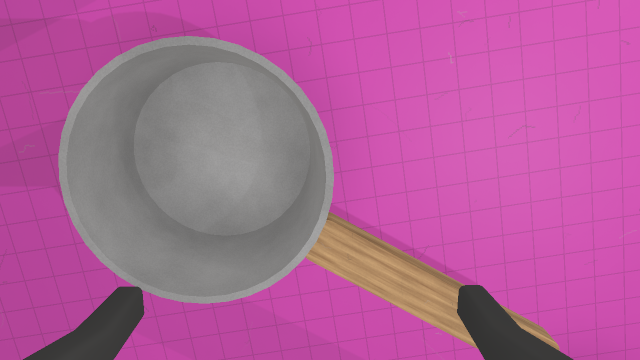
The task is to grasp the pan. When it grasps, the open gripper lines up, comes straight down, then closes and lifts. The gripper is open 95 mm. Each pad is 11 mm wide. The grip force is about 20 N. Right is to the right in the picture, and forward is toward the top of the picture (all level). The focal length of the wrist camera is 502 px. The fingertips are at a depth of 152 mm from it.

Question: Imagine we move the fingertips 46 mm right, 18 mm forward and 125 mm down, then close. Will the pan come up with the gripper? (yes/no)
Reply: yes
